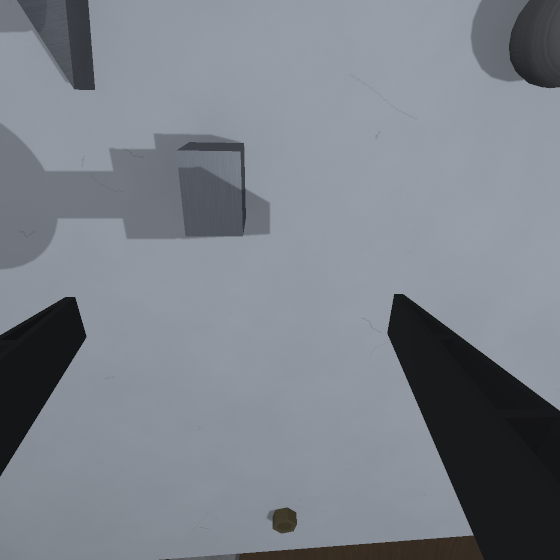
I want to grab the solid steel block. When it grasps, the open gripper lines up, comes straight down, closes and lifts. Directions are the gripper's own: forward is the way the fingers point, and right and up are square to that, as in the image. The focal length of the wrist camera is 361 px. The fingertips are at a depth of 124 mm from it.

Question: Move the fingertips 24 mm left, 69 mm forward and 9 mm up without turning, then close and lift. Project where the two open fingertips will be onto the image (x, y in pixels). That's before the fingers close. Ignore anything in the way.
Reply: (90, 225) and (304, 224)

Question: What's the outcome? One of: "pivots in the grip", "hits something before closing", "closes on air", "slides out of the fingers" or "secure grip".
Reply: secure grip
